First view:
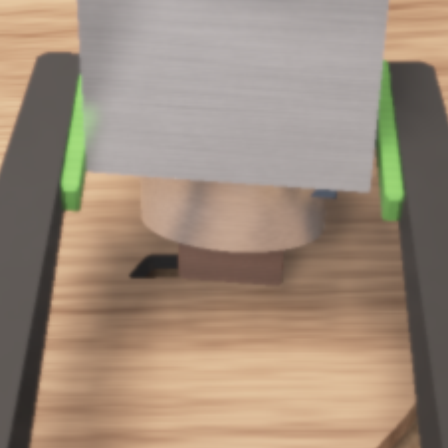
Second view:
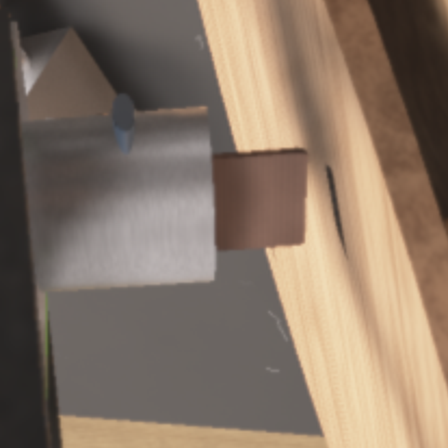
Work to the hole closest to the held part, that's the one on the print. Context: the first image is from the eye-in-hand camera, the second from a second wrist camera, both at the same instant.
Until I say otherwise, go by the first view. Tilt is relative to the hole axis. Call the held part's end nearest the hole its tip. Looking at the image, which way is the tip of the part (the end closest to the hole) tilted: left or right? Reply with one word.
left

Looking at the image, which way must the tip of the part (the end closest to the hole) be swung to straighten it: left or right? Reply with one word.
right

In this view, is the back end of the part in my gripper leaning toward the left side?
No

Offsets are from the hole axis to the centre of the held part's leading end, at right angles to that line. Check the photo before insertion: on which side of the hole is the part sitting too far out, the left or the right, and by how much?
The right, 6.3 mm

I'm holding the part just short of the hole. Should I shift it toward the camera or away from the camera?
I should shift it away from the camera.

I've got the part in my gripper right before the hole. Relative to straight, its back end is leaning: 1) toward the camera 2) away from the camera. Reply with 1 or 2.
2

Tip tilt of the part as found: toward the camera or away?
As found, the tip is tilted 5° toward the camera.
